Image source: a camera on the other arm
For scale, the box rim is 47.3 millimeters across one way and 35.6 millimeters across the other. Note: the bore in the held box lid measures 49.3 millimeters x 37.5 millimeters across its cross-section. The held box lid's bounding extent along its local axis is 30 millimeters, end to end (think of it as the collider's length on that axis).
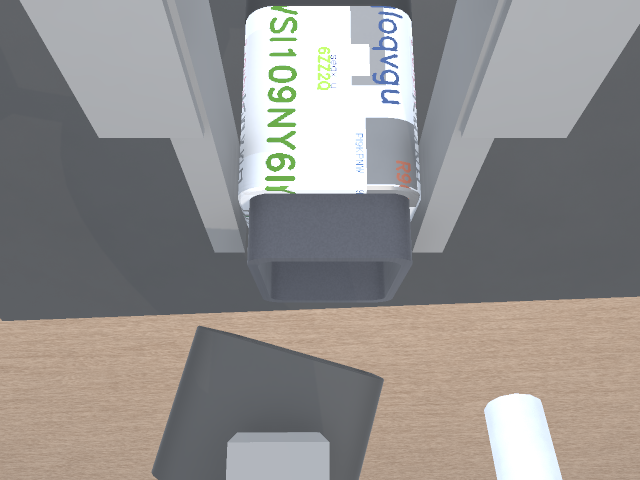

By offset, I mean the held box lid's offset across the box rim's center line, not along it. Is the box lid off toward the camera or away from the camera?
away from the camera
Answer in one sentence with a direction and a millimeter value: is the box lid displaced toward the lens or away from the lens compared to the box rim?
It is displaced 2 mm away from the lens.
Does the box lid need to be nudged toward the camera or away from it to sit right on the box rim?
Toward it
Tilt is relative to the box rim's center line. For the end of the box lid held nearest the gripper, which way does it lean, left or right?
left
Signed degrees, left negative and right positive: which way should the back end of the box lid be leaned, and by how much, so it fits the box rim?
+16°
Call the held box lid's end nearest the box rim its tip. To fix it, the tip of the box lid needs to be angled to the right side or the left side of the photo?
It needs to be angled to the left side.
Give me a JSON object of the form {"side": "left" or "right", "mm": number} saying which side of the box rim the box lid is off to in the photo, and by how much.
{"side": "left", "mm": 8}
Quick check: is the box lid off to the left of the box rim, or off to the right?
It's off to the left.
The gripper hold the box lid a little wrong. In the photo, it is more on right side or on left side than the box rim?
Left side
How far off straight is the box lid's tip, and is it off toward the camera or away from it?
7°, toward the camera
